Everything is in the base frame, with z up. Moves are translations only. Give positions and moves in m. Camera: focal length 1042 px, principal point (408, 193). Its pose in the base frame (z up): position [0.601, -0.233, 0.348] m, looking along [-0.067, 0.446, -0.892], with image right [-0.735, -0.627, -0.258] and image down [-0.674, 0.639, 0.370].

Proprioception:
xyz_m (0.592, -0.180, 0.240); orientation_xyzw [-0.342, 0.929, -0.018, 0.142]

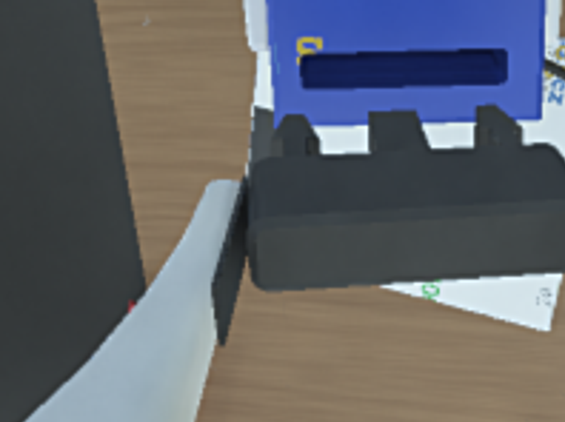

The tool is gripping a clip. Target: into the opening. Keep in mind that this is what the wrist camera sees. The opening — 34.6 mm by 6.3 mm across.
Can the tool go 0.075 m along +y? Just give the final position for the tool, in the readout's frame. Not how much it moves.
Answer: (0.592, -0.105, 0.240)

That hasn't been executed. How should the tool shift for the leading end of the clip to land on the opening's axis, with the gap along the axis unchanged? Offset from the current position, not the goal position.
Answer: (-0.001, -0.003, -0.001)
